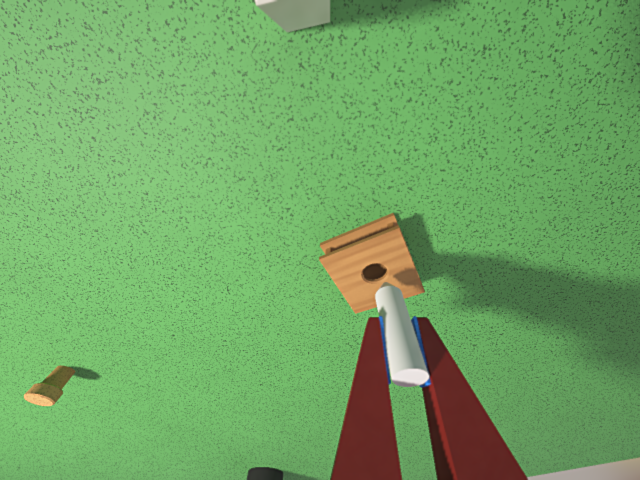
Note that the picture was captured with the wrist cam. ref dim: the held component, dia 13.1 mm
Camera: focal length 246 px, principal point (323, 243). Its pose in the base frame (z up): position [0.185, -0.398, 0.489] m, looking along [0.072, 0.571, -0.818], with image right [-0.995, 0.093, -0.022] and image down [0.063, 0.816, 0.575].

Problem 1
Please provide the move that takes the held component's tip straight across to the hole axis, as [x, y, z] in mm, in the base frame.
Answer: [4.3, -1.2, 0.0]
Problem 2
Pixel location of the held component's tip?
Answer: (385, 284)
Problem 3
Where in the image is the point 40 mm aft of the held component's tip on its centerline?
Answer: (404, 357)
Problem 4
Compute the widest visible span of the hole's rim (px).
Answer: 25 px
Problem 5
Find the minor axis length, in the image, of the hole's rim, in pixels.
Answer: 18 px
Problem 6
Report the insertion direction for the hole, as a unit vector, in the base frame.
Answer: [0.00, 0.00, -1.00]
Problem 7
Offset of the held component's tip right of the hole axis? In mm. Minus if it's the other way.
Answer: +4.0
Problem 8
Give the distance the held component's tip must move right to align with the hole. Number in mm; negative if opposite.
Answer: -4.0
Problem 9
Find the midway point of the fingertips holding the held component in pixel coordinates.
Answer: (395, 319)
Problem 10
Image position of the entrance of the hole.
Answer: (375, 273)
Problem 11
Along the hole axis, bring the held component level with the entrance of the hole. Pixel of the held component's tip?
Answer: (383, 275)
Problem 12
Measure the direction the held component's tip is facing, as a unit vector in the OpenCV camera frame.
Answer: [0.02, -0.57, 0.82]
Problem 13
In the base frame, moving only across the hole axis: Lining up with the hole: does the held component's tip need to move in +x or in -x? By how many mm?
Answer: +x, 4.3 mm
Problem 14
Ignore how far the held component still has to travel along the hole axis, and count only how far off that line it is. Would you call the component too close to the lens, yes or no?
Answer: No
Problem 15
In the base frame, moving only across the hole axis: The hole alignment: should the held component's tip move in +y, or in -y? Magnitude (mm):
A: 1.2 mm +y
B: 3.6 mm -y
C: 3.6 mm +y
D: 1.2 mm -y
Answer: D
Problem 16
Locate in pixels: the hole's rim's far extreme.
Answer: (377, 282)
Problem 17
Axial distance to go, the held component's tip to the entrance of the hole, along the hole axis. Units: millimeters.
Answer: 6.9 mm
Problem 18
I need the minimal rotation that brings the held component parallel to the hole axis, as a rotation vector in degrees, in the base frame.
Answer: [0, 0, 0]
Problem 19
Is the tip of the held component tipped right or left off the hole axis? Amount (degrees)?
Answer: 0°
